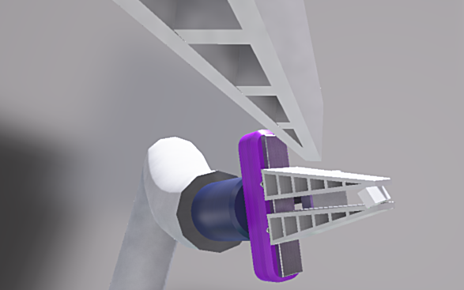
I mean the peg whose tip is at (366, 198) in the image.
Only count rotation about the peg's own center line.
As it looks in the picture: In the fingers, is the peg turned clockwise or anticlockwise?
anticlockwise
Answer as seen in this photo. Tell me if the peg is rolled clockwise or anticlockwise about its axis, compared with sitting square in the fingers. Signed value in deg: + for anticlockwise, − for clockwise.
26
